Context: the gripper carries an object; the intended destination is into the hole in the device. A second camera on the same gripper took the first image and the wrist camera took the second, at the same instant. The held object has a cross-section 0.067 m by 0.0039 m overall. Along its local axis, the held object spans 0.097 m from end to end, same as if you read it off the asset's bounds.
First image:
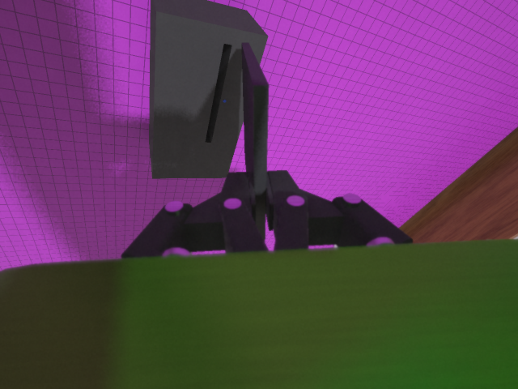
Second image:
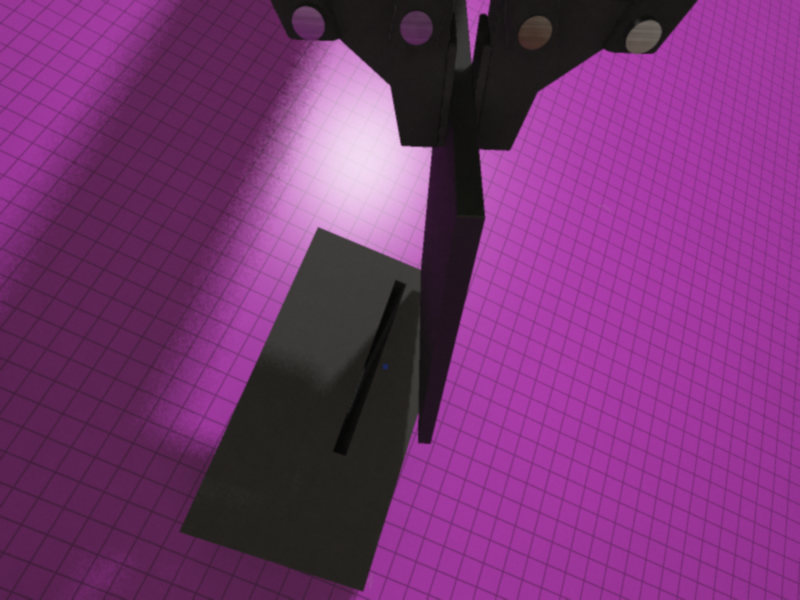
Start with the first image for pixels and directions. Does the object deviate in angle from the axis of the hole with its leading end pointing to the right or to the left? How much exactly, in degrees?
Right, 7°

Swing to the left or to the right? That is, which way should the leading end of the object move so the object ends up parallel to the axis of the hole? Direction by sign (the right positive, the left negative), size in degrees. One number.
-7

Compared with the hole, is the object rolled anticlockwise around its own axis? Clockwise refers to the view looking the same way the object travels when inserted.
Yes

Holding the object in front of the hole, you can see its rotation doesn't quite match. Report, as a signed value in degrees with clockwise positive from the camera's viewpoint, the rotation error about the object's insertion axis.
-14 degrees

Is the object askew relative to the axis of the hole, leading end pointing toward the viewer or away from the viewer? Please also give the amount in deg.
Away, 19°

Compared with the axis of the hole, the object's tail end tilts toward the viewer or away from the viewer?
Toward

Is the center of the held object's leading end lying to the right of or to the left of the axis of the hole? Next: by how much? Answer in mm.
Right, 15.3 mm

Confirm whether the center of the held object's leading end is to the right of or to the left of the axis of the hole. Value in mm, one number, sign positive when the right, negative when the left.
15.3
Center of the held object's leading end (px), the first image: (246, 106)
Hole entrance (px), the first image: (216, 100)
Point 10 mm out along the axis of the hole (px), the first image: (220, 108)
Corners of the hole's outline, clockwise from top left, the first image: (223, 43), (232, 45), (211, 142), (205, 142)
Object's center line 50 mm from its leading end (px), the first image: (251, 138)
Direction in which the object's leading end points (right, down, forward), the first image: [-0.06, -0.57, 0.82]
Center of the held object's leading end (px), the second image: (425, 346)
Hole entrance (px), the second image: (372, 361)
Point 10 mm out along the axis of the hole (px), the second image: (377, 356)
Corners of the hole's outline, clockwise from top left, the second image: (395, 279), (406, 284), (345, 456), (332, 451)
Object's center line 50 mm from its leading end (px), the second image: (437, 251)
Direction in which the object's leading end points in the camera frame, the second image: [-0.02, 0.56, 0.83]
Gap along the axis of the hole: 17.4 mm
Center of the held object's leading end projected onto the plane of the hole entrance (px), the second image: (411, 355)
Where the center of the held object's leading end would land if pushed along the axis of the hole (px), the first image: (239, 91)

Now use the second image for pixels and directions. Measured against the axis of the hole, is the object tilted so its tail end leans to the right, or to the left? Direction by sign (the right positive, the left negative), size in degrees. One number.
-12

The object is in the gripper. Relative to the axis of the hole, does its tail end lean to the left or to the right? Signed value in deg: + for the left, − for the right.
12
